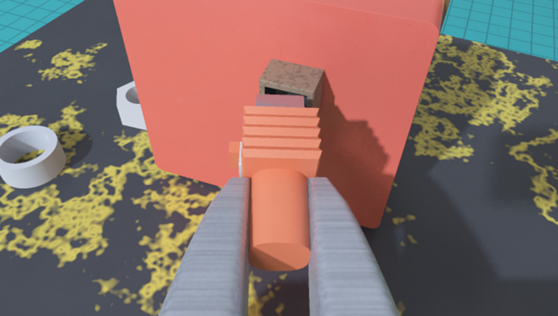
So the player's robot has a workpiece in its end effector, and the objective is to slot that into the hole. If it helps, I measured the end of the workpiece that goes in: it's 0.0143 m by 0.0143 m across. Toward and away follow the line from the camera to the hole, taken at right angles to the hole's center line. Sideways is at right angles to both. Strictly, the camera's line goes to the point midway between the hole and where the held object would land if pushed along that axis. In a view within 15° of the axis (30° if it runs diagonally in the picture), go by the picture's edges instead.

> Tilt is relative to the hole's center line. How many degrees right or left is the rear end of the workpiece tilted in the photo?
20° right.
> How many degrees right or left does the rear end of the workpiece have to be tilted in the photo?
20° left.
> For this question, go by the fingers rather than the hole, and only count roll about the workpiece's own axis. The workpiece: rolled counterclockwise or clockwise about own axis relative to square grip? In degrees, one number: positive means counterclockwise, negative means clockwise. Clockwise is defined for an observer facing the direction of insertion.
-3
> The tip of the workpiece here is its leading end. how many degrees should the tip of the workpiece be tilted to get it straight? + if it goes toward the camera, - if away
-2°
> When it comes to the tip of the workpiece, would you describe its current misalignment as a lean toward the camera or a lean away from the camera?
Toward
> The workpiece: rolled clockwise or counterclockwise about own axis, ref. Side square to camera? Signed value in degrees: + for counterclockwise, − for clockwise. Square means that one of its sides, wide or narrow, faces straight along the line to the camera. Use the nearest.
-3
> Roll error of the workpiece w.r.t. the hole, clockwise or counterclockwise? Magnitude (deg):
3° clockwise
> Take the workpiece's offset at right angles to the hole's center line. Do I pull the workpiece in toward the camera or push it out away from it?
Push it out away from the camera, 5 mm.
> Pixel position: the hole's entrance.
(285, 108)
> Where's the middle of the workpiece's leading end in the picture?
(278, 110)
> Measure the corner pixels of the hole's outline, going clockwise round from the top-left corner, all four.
(264, 86), (307, 95), (304, 129), (264, 119)
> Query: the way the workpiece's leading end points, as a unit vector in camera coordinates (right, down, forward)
[0.00, -0.81, 0.59]
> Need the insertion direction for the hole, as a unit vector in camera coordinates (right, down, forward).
[0.32, -0.68, 0.66]
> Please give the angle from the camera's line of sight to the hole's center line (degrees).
43
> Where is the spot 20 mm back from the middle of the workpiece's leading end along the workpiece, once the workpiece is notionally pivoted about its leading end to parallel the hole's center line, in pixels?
(256, 152)
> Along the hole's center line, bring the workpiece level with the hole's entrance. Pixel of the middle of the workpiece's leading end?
(286, 95)
